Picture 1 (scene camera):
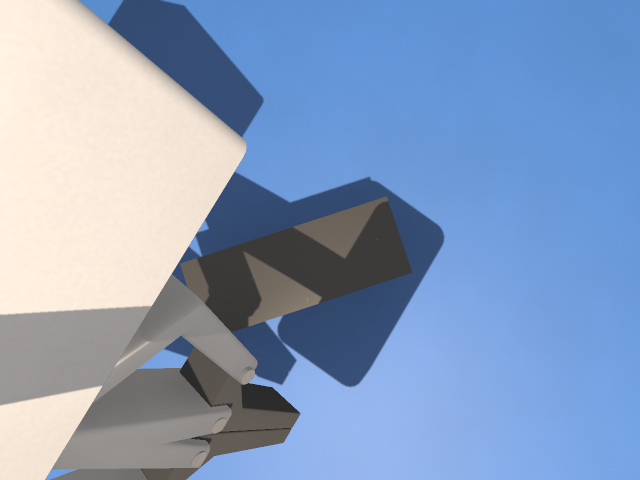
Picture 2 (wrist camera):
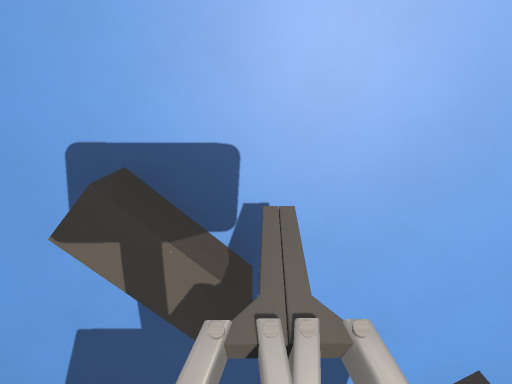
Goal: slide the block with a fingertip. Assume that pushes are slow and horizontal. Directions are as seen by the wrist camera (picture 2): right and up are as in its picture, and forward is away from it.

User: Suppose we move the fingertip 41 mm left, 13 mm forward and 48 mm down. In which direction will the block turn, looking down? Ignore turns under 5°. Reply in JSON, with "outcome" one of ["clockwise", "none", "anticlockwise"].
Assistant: {"outcome": "clockwise"}
